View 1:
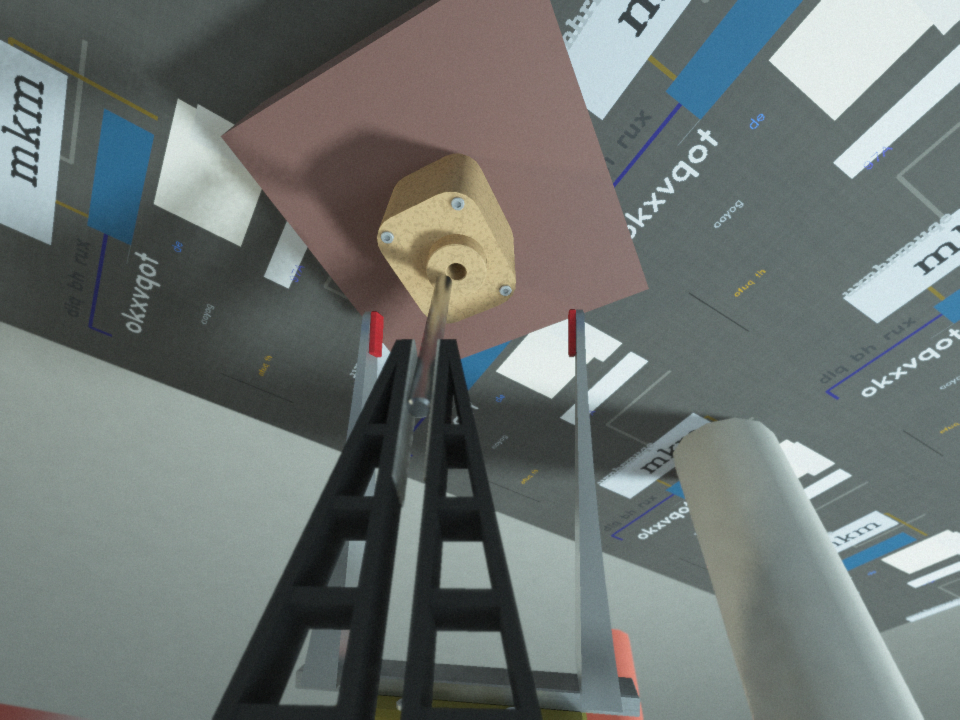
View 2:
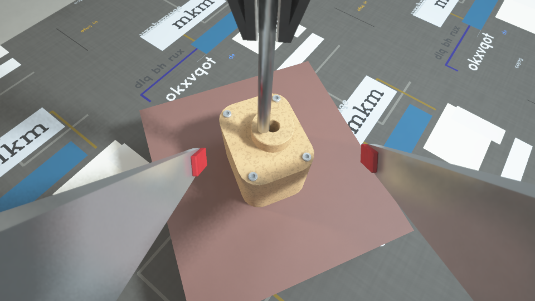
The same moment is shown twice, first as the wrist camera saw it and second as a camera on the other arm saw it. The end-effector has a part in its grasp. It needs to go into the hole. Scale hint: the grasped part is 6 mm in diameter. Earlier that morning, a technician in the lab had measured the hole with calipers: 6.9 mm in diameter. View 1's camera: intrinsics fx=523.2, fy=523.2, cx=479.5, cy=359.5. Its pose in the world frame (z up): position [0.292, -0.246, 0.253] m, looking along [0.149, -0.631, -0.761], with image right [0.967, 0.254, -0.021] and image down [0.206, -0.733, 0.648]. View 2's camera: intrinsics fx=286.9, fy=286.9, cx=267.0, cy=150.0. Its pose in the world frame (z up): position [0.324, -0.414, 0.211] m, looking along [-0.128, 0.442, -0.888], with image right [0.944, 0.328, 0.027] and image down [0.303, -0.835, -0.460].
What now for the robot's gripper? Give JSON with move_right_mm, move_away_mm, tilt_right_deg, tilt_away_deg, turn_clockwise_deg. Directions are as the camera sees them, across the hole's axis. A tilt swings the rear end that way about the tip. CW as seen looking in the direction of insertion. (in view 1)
{"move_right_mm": 3.8, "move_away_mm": -3.8, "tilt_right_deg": 1, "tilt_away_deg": 9, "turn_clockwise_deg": 0}
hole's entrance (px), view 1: [456, 272]
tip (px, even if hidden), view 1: [444, 281]
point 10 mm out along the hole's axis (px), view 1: [454, 287]
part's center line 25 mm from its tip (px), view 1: [437, 313]
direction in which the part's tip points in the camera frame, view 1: [0.02, -0.52, 0.85]
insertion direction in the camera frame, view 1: [0.02, -0.65, 0.76]
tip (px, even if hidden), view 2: [263, 129]
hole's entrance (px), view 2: [272, 125]
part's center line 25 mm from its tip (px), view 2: [265, 89]
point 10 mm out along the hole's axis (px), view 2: [273, 114]
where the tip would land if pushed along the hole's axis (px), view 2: [263, 130]
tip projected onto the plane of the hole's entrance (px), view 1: [444, 279]
